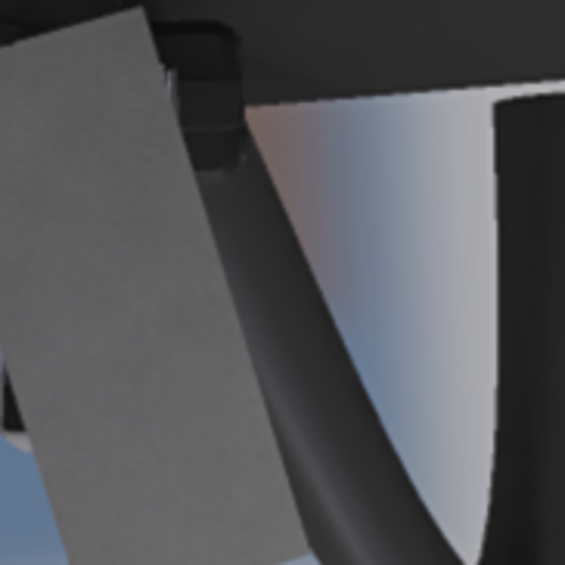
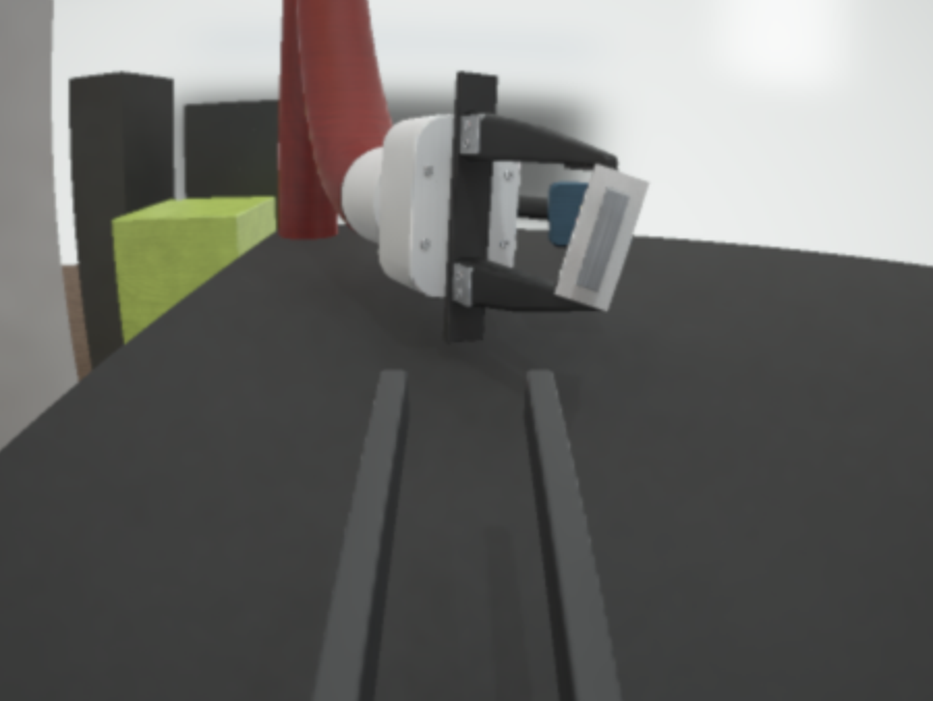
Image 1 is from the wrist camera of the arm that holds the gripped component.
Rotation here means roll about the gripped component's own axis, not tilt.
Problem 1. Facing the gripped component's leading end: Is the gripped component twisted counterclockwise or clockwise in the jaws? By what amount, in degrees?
clockwise, 13°
